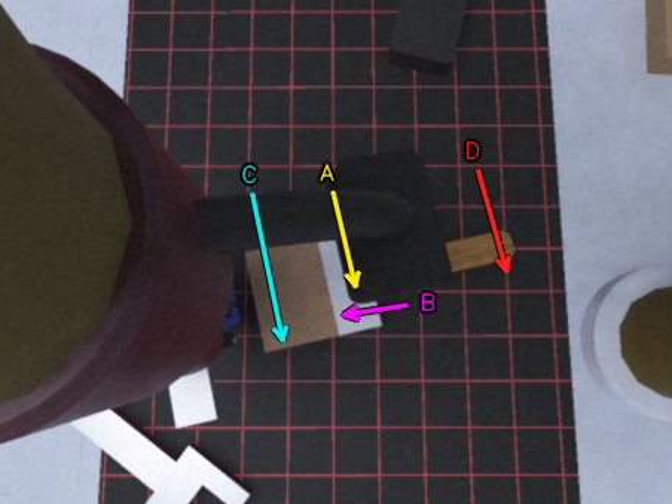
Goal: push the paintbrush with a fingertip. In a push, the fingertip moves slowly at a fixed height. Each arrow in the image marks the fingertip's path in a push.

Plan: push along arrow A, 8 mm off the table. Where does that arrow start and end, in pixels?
From [333, 192] to [355, 285]

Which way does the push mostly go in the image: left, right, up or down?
down

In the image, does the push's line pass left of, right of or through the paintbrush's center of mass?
Through it

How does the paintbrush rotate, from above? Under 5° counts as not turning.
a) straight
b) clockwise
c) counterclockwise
a
